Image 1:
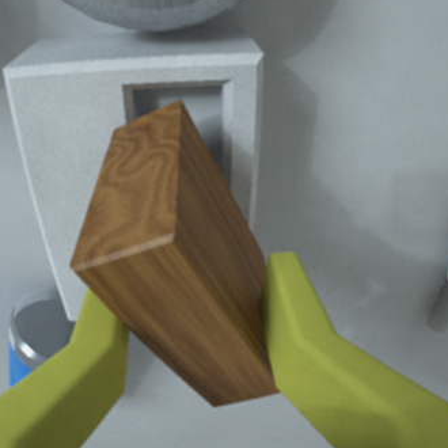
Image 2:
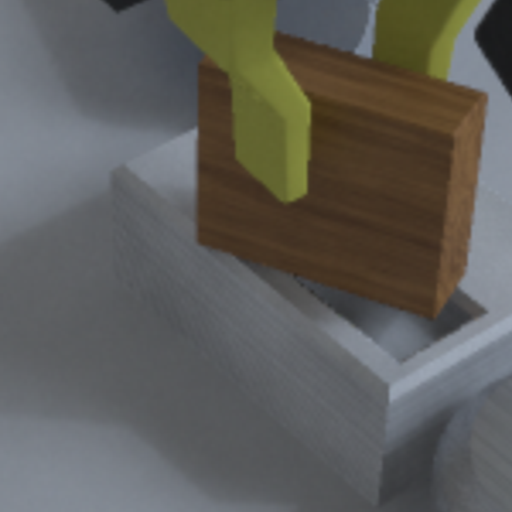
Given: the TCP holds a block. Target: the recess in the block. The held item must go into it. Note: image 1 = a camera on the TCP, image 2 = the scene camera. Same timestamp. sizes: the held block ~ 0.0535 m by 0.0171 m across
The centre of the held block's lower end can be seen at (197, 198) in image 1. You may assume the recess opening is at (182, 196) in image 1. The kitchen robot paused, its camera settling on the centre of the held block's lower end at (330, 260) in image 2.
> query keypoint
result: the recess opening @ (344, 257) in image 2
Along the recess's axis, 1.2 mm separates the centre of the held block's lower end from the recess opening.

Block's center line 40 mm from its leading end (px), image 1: (199, 332)
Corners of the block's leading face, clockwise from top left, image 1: (118, 129), (179, 101), (260, 253), (210, 270)
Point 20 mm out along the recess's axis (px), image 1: (184, 248)
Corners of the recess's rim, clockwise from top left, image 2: (218, 206), (293, 167), (475, 310), (399, 355)
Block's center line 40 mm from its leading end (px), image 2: (341, 92)
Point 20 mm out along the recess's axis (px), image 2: (350, 180)
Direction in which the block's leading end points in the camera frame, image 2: [-0.03, 0.65, 0.76]
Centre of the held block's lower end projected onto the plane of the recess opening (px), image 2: (329, 265)
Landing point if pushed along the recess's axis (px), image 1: (197, 196)
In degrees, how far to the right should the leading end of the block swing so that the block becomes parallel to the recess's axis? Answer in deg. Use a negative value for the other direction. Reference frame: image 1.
-2
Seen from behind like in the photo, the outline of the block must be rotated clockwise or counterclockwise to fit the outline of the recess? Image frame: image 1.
clockwise
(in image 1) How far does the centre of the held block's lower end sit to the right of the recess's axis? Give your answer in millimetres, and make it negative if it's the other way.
3.9
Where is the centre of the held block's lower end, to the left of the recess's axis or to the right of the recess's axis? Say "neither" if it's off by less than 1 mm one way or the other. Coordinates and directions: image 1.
Right
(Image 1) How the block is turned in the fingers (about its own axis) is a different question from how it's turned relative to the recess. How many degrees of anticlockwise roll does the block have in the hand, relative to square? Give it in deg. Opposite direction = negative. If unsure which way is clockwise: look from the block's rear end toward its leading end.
28
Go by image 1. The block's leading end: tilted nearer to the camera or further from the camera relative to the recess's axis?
Nearer
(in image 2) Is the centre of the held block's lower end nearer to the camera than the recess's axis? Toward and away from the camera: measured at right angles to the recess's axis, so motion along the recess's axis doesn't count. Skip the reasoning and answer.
Yes
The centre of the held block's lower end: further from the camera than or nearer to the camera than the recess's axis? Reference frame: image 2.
Nearer
